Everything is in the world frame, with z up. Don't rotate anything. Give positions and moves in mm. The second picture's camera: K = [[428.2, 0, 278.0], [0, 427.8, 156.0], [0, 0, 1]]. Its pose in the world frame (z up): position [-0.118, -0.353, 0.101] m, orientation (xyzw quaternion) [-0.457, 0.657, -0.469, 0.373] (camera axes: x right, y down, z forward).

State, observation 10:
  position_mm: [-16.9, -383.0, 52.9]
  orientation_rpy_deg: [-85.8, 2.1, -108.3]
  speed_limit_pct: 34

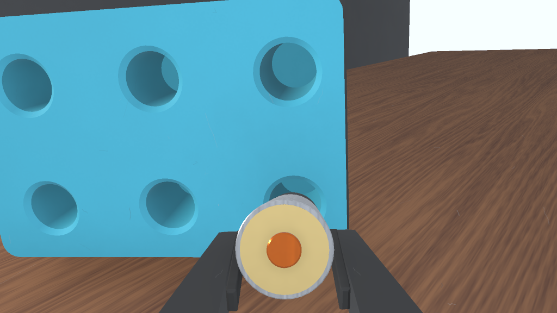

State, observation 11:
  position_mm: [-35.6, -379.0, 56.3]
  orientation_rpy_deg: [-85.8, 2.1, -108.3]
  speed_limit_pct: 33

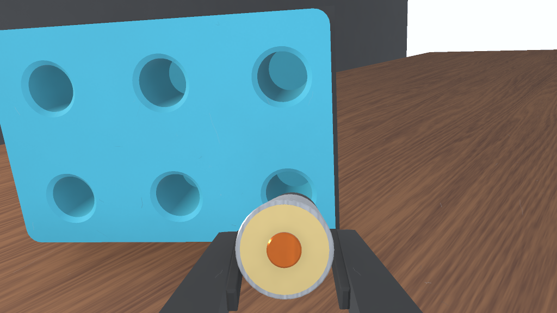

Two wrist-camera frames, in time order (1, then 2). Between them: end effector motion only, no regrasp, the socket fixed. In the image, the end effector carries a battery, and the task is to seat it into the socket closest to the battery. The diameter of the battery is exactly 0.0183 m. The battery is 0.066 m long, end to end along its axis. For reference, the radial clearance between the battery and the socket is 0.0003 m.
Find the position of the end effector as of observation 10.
[-16.9, -383.0, 52.9]

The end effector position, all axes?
[-35.6, -379.0, 56.3]
